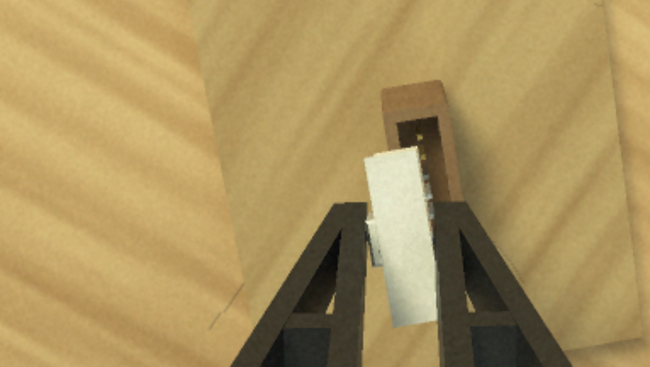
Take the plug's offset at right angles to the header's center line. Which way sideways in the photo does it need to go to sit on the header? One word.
right
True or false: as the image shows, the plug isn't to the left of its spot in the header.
False
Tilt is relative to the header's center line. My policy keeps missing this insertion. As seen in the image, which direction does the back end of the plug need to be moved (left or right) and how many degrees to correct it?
Right, 2 degrees
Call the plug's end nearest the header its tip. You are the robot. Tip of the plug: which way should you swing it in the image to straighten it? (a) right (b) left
b
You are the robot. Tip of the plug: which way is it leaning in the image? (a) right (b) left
a
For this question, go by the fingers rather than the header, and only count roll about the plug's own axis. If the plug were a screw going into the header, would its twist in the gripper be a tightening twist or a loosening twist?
It would be a loosening twist of 10 degrees.
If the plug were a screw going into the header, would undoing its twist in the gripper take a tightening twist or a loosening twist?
It would take a tightening twist of 10 degrees.
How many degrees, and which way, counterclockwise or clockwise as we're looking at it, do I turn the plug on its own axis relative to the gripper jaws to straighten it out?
10 degrees clockwise
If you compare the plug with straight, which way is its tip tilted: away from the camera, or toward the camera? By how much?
Away from the camera, 14 degrees
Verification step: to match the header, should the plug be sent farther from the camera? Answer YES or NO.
YES
